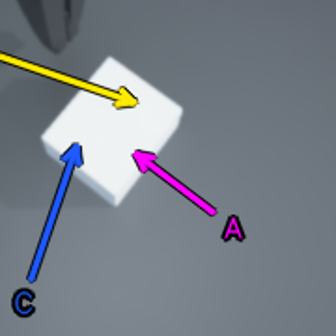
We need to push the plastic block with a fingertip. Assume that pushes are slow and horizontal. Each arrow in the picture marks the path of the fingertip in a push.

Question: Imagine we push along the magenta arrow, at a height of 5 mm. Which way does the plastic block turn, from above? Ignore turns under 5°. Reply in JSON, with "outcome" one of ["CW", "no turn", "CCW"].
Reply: {"outcome": "no turn"}
